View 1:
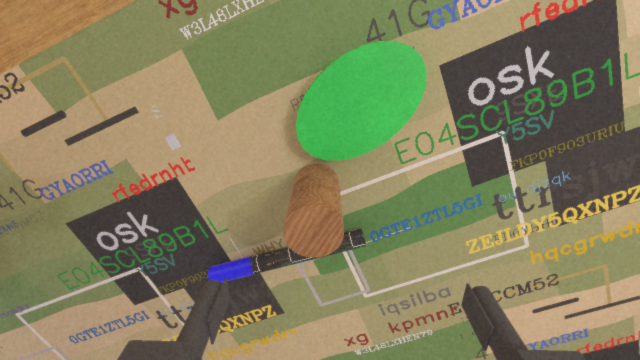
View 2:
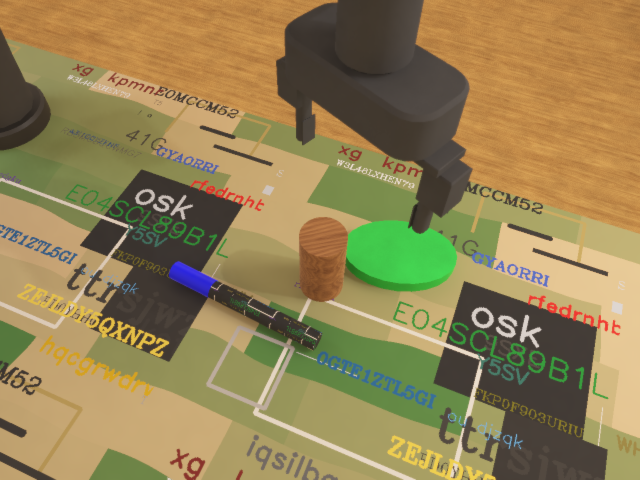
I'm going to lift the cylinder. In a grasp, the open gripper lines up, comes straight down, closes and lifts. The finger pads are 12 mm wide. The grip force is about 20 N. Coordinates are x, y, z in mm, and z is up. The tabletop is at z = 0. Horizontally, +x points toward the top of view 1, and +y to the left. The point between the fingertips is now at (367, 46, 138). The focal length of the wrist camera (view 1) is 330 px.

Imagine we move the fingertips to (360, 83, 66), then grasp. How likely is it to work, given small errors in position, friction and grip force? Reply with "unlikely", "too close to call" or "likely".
too close to call

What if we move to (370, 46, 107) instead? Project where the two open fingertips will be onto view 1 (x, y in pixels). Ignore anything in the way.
(244, 242) and (440, 246)

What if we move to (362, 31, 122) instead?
(271, 274) and (481, 279)

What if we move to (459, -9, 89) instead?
(360, 46) and (586, 49)

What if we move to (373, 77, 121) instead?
(167, 253) and (380, 258)

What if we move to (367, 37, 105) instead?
(263, 243) and (456, 247)

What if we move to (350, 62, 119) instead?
(208, 290) and (408, 294)

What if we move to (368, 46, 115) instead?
(241, 255) and (445, 259)

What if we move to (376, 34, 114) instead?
(264, 238) and (472, 243)
